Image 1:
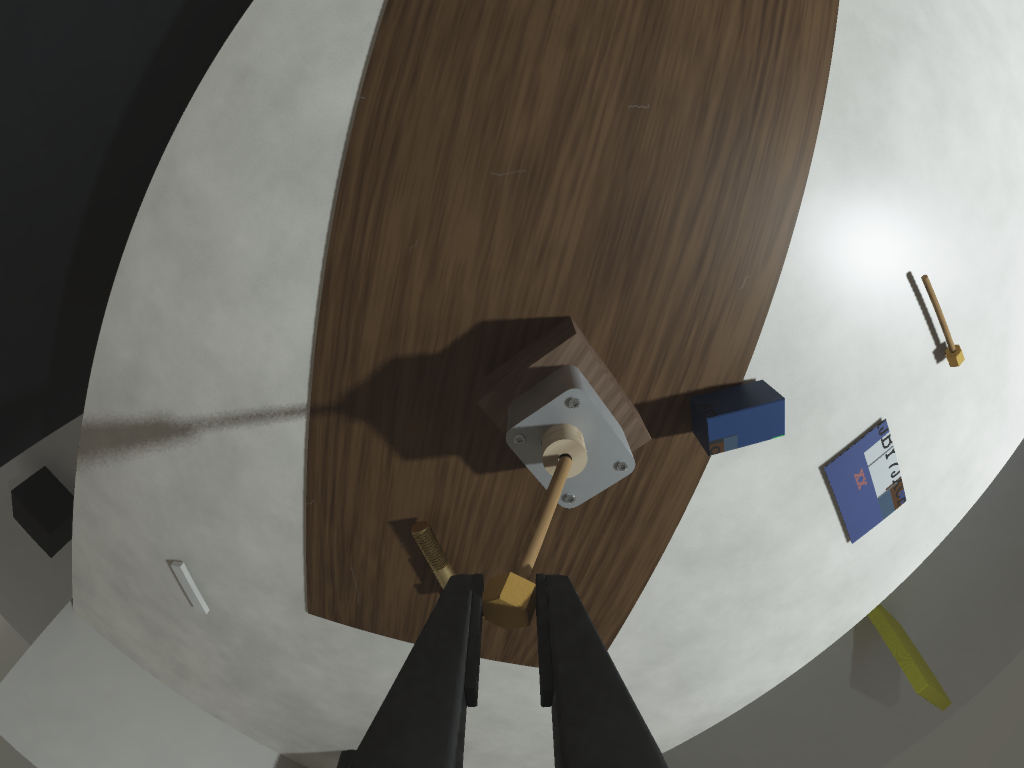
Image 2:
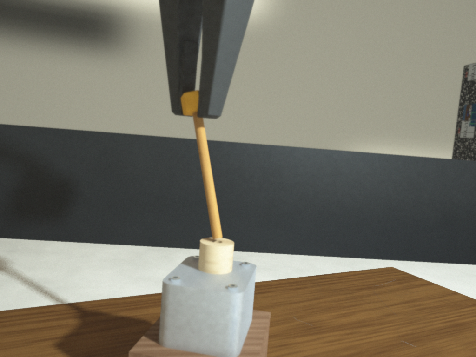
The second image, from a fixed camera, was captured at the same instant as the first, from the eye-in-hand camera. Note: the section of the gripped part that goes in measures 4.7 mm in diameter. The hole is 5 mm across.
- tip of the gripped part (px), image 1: [565, 461]
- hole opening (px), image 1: [565, 459]
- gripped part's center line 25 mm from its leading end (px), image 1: [548, 504]
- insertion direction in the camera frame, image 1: [0.04, -0.35, 0.94]
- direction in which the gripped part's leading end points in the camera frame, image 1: [0.30, -0.41, 0.86]
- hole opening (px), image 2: [217, 241]
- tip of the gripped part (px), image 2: [217, 238]
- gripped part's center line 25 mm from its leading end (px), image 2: [209, 186]
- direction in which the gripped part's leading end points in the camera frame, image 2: [0.16, 0.99, -0.04]
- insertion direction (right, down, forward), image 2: [-0.08, 0.99, 0.10]
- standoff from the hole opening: 2 mm
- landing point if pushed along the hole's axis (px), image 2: [217, 241]
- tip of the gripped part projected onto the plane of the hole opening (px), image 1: [565, 459]

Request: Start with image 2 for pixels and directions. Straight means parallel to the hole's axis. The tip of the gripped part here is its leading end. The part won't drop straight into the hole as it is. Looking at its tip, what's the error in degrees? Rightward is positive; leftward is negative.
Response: +14°

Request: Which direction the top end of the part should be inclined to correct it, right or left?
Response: It should be inclined to the right.

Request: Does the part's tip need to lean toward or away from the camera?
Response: It needs to lean away from the camera.

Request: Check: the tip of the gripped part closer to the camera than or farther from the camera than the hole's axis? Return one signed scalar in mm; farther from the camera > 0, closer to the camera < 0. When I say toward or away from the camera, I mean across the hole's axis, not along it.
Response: 0
